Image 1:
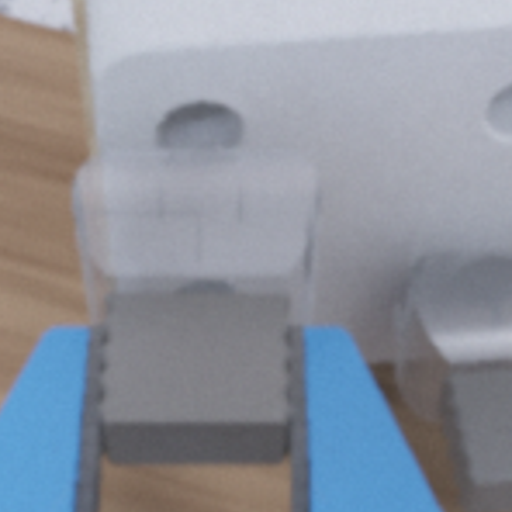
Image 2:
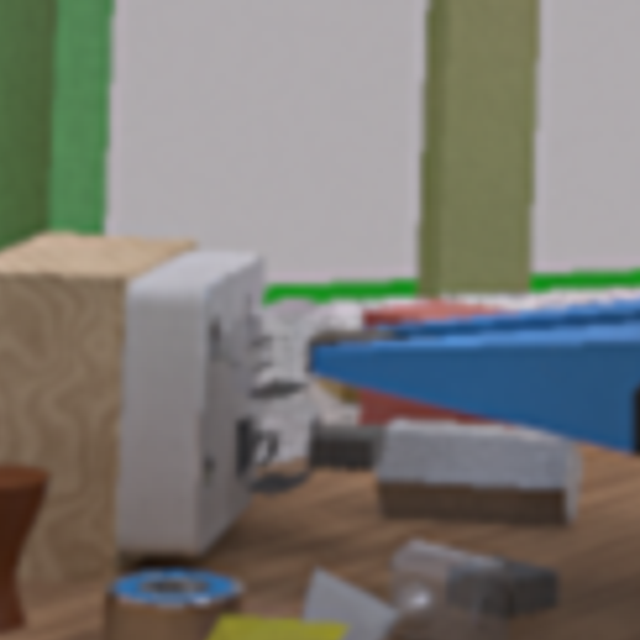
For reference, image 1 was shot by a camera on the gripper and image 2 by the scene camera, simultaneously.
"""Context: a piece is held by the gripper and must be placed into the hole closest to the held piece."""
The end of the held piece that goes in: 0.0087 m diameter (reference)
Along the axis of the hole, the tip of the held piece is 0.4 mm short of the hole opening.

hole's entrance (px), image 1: (200, 135)
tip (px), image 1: (201, 148)
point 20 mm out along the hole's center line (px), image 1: (217, 281)
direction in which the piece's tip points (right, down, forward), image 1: [0.00, -0.84, 0.55]
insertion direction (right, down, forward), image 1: [-0.10, -0.84, 0.54]
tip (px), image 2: (215, 345)
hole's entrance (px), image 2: (214, 338)
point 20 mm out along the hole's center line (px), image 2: (305, 341)
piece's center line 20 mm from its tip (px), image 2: (304, 349)
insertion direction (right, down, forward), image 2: [-1.00, -0.03, 0.03]
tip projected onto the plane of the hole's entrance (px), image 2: (213, 345)
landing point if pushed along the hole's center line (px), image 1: (201, 146)

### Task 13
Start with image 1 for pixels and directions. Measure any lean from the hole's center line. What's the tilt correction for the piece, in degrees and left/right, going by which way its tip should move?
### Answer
6° left

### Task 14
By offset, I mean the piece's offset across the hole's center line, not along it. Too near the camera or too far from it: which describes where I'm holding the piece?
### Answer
Too far from it.

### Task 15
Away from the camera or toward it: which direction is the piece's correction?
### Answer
Toward the camera.
